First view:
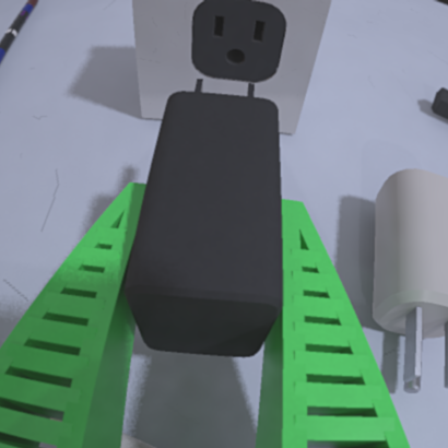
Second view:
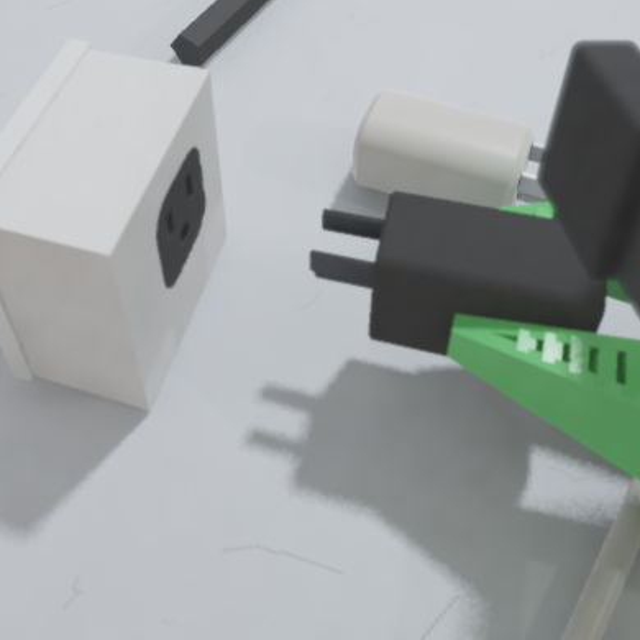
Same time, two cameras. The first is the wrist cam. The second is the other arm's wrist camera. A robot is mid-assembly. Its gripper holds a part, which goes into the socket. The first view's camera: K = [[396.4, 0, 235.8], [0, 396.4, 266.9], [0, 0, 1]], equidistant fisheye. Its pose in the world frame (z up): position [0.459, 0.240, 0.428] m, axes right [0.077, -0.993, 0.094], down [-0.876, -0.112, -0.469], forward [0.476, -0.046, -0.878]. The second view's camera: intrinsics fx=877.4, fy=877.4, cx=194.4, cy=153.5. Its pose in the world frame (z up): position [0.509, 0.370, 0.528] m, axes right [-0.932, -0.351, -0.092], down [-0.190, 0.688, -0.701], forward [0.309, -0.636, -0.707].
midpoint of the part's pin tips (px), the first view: (223,105)
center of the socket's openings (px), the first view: (237,42)
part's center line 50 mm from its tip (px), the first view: (206,276)
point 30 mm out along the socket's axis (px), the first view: (228,94)
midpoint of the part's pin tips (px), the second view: (316,252)
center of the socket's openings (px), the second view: (182,218)
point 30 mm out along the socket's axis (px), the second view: (298,245)
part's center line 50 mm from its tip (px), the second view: (538,297)
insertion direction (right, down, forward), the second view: [-0.93, -0.19, 0.31]
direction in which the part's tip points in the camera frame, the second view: [-0.94, -0.16, 0.29]
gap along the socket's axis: 3.45 cm
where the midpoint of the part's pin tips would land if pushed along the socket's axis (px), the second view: (181,221)
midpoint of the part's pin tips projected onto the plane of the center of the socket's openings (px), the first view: (234,42)
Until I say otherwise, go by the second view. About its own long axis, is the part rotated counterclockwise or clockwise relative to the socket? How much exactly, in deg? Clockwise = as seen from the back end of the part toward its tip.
0°
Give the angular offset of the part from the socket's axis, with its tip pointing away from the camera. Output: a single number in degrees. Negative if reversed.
-1
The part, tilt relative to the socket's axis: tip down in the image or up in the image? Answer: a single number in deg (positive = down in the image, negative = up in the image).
+2
